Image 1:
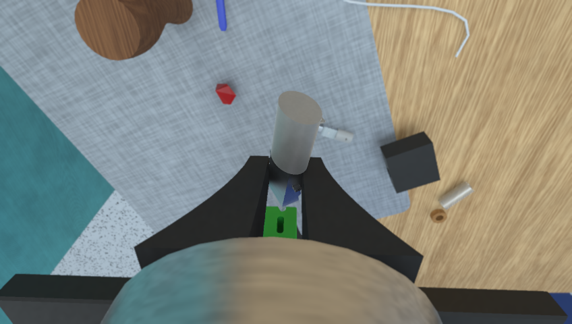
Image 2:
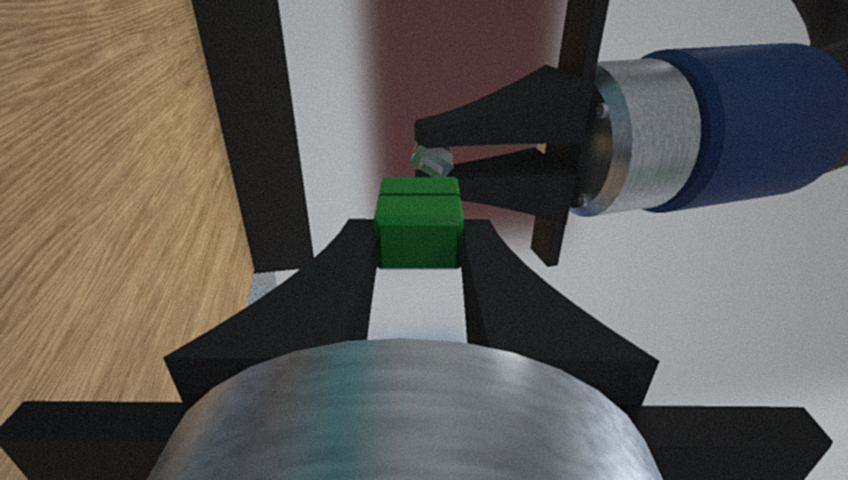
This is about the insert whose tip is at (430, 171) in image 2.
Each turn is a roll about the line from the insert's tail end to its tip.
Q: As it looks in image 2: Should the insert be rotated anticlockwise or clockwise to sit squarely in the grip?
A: Anticlockwise
